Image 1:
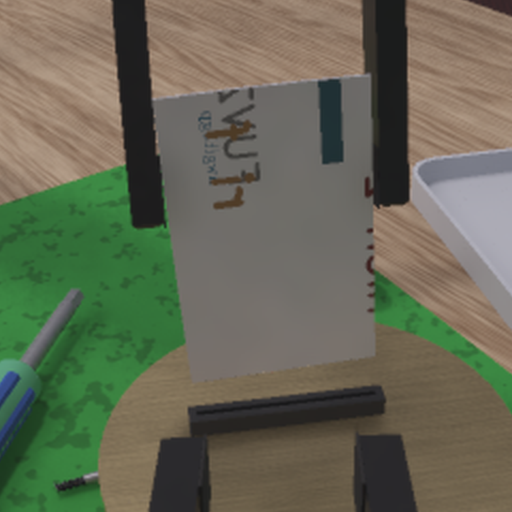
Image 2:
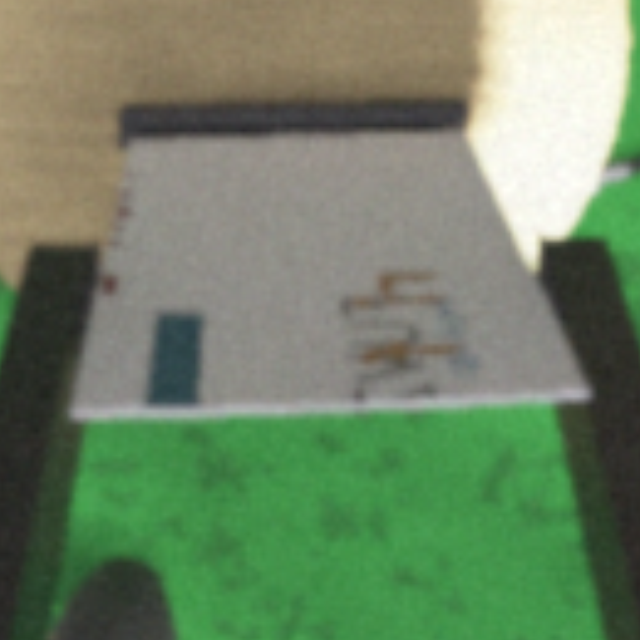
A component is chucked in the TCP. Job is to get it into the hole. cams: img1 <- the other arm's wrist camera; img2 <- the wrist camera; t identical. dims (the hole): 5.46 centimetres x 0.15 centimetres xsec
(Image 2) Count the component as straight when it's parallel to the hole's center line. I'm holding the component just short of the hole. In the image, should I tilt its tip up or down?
Down
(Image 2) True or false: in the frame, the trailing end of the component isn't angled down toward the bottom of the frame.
False
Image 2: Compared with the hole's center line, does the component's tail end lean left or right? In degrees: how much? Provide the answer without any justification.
Right, 3°
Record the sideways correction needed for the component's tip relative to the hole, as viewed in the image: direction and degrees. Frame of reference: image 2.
Right, 3°
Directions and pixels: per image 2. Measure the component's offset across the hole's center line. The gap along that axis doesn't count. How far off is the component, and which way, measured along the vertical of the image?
2.7 mm toward the top
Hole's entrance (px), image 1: (287, 402)
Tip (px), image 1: (284, 369)
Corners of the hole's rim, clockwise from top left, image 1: (200, 410), (371, 390), (372, 394), (200, 414)
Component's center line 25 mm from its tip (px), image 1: (278, 296)
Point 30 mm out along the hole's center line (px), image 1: (286, 324)
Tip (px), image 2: (300, 138)
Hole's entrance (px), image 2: (293, 130)
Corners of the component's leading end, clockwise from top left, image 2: (139, 139), (459, 130), (459, 136), (139, 145)
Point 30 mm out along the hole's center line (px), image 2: (291, 179)
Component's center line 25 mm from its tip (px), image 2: (306, 194)
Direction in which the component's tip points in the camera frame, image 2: [-0.07, -0.30, 0.95]
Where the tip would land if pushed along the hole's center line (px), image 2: (300, 114)
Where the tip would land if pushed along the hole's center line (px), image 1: (284, 408)
